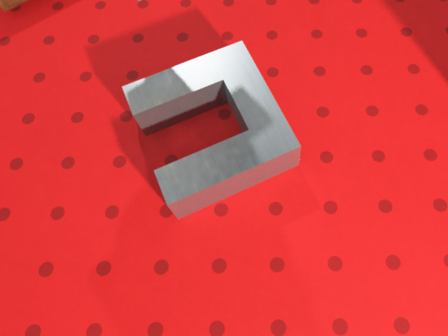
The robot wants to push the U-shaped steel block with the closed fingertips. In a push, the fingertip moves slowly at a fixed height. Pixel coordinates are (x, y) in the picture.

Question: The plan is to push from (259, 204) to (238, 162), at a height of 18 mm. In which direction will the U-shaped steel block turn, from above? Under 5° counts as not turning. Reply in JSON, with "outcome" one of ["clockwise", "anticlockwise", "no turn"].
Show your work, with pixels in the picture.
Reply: In the picture, it goes mostly up.
The center of mass is at (219, 122).
The push's line passes through the center of mass.
Pushing up, through the center of mass, slides it with almost no turn.
Answer: {"outcome": "no turn"}
